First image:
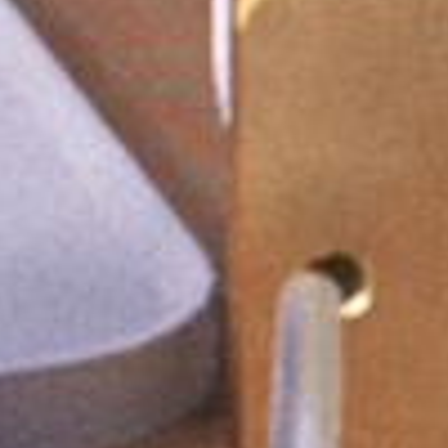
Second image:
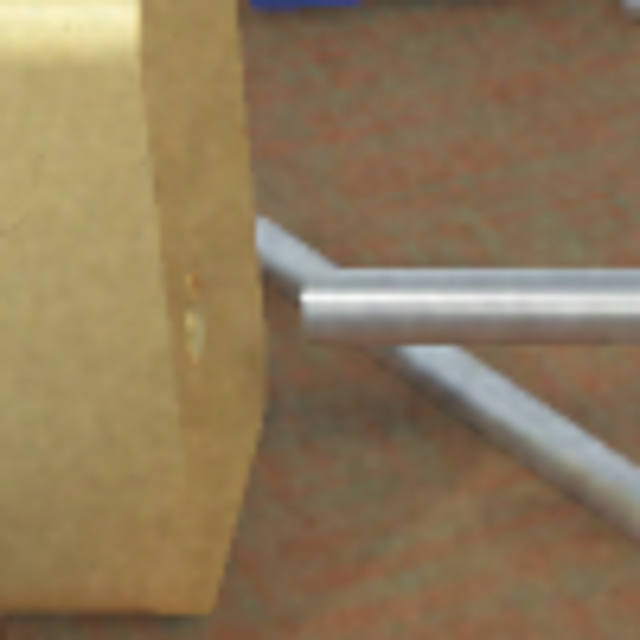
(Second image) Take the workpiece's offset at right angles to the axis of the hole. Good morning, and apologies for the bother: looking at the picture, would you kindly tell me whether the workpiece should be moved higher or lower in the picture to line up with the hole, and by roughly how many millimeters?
Lower, by 1 mm
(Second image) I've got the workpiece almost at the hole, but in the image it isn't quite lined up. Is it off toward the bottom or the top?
top
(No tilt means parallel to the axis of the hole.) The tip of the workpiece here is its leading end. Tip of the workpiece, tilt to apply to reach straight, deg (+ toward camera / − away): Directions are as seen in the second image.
2.5°
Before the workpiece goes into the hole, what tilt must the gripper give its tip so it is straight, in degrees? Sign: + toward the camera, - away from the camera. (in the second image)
+2.5°
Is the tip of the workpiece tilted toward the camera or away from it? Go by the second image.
away
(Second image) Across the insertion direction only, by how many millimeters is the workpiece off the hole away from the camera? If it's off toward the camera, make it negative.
-4 mm
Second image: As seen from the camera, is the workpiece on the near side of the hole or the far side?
near
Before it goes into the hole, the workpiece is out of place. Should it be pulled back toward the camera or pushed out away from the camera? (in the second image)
Pushed out
